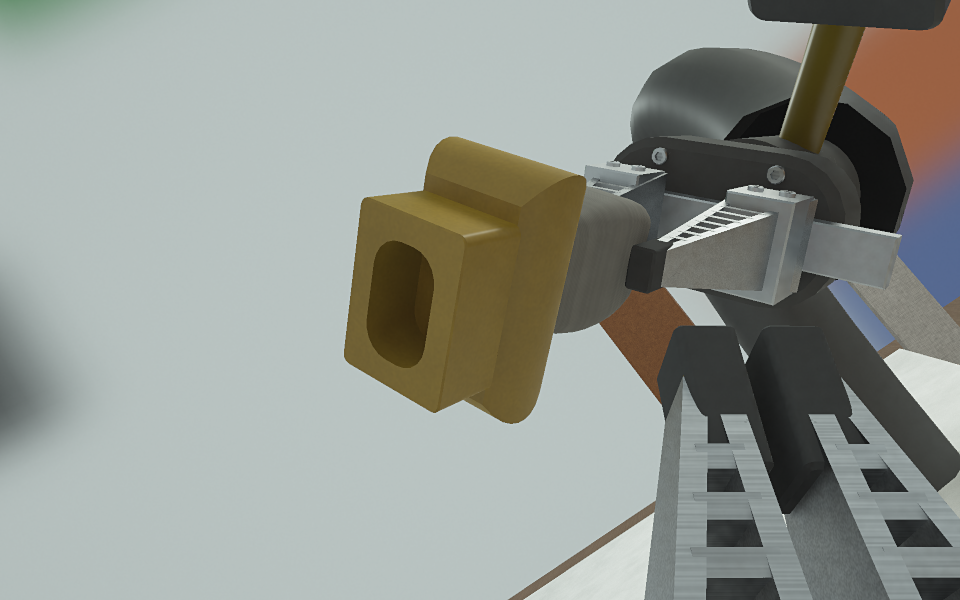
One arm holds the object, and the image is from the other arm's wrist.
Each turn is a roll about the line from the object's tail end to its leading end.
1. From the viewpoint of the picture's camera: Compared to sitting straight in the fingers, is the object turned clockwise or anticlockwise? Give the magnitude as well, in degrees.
Clockwise, 6°
